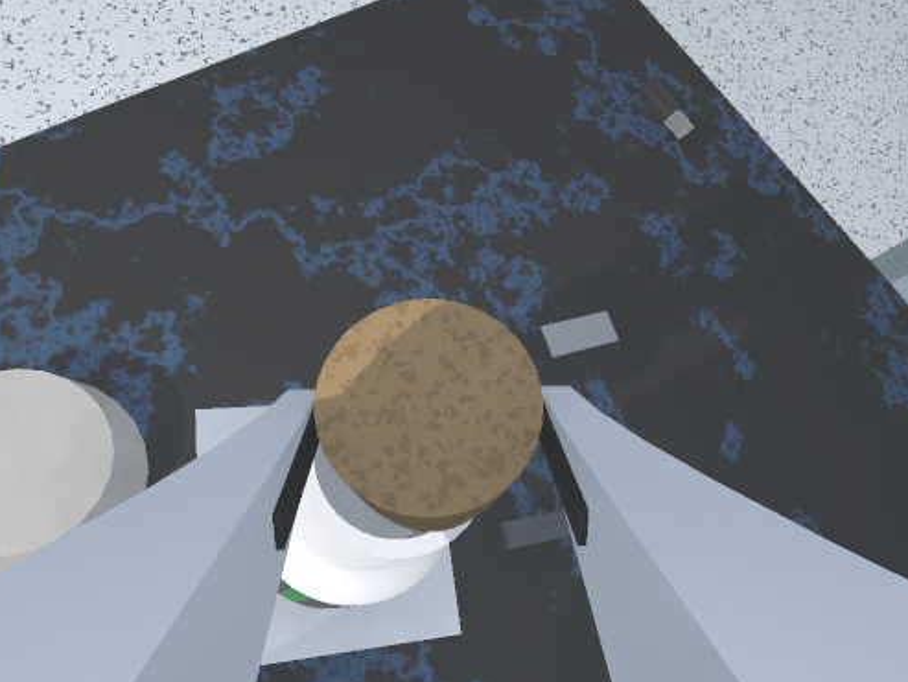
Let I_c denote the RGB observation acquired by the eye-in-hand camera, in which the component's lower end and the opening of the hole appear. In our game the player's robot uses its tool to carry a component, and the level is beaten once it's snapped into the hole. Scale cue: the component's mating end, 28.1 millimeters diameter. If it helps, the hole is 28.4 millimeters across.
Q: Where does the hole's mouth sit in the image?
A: x=395, y=455
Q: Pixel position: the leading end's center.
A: x=429, y=456
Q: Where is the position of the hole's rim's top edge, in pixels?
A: x=396, y=378
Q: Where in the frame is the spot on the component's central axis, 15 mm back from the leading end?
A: x=428, y=432
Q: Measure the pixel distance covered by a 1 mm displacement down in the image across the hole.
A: 5.7
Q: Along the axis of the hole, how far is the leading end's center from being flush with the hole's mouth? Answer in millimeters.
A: 3.6 mm
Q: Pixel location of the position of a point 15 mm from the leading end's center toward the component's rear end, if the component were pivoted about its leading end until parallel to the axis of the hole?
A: x=455, y=435
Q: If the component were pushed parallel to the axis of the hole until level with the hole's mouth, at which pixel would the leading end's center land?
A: x=423, y=460
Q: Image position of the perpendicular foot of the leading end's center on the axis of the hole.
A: x=400, y=451
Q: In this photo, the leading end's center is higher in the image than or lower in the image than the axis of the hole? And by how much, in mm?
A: 0.6 mm lower
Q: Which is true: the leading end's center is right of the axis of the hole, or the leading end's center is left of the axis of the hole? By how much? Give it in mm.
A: 5.1 mm right
